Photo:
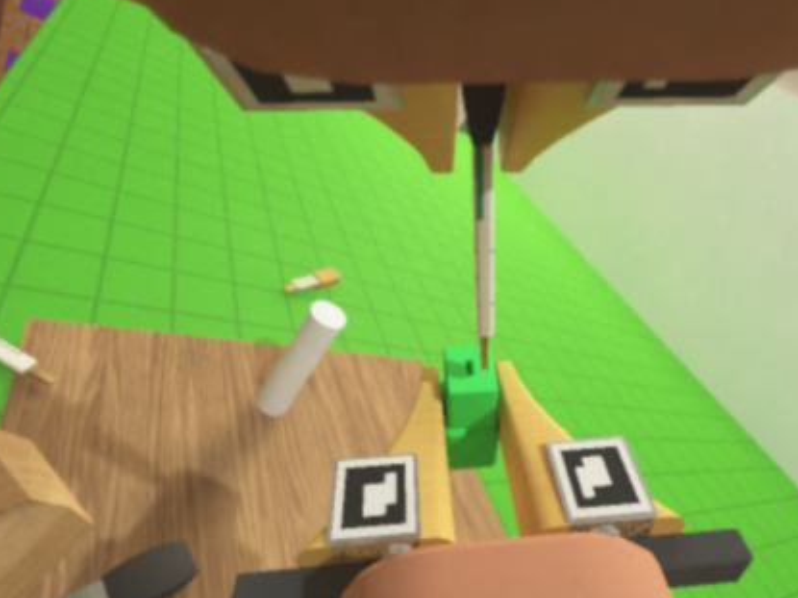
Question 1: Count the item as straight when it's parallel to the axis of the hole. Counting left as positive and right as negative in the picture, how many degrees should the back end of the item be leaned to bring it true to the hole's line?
-3.0°
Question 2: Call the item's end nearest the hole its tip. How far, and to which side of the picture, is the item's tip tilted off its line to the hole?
3.0° to the right
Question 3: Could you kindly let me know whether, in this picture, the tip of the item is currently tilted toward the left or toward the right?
The tip is tilted toward the right.
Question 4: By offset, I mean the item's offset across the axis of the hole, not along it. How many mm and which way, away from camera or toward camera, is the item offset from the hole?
2.6 mm toward the camera.
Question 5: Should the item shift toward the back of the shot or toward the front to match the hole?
Toward the back
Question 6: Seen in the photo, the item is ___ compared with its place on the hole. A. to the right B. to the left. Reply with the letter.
A
